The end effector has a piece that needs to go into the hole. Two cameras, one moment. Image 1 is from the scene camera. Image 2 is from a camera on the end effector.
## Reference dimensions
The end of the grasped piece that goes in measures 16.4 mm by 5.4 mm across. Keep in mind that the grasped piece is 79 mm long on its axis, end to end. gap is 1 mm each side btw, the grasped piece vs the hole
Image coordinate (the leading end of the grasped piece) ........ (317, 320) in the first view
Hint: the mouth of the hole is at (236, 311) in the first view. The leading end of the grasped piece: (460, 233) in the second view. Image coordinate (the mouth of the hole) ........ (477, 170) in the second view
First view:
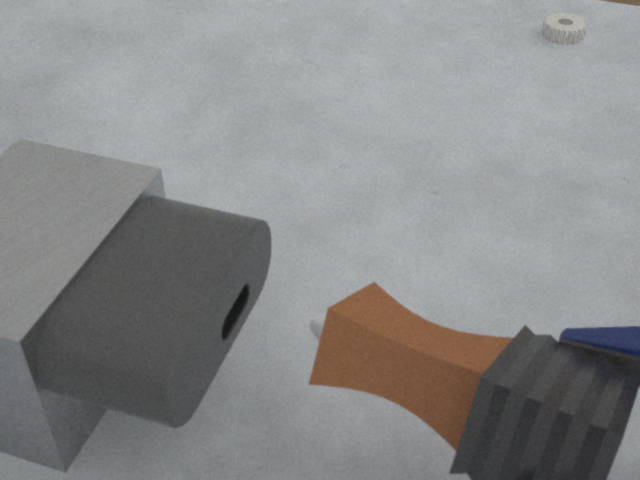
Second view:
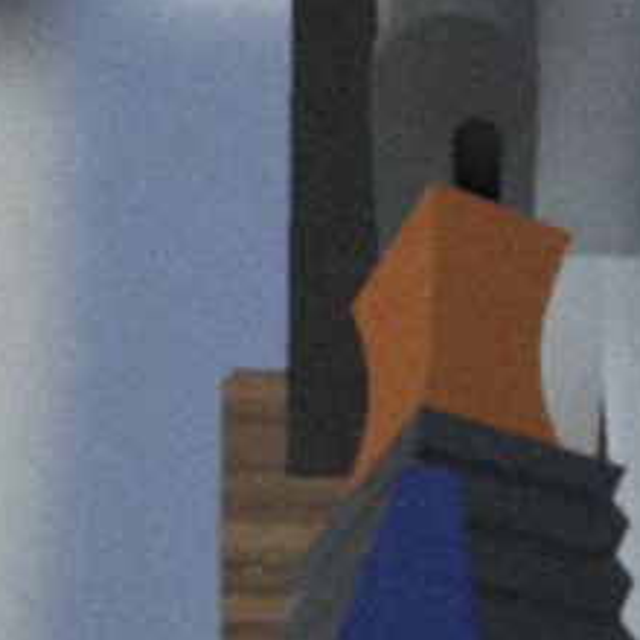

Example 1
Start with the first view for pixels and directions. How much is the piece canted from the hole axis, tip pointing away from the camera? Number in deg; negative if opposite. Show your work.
If it were straight, the piece would be seen about 77° from end-on
It's seen about 70° from end-on
Its tail end leans 77 - 70 = 7° closer to the camera, so its tip points farther from the camera
Answer: 7

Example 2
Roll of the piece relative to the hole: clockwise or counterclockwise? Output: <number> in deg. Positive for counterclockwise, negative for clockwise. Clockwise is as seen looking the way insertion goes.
-26

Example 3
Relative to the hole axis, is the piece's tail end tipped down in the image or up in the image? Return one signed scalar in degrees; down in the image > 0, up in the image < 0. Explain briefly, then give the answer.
Tip at (317, 320)
50 mm back along its center line: (497, 396)
If it were straight, that would be at (508, 367)
The difference has a component of 31.1 px down in the image
At about 4.11 px/mm, that's 31.1 / 4.11 = 7.6 mm
Its tail end leans asin(7.6 / 50) = 9° that way, so its tip points up in the image
Answer: 9

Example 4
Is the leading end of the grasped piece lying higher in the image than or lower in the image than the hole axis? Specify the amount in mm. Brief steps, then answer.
Tip at (317, 320), hole at (236, 311)
Gap along the axis ≈ 22.3 mm
Pushed straight in, it lands at (239, 300)
Its miss has a component of 11.6 px up in the image
Scale that way ≈ 3.73 px/mm
Offset = 11.6 / 3.73 = 3.1 mm
Answer: higher, 3.1 mm

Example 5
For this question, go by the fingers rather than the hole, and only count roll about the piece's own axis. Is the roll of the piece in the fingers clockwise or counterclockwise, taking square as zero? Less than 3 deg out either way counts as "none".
clockwise
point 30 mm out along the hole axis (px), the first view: (342, 338)
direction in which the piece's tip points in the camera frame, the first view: [-0.86, -0.33, 0.38]
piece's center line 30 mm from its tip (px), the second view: (451, 400)
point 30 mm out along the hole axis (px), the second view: (470, 279)
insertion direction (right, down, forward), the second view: [0.01, -0.58, 0.81]
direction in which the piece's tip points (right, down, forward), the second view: [0.02, -0.73, 0.68]
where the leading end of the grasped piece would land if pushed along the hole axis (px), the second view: (466, 155)
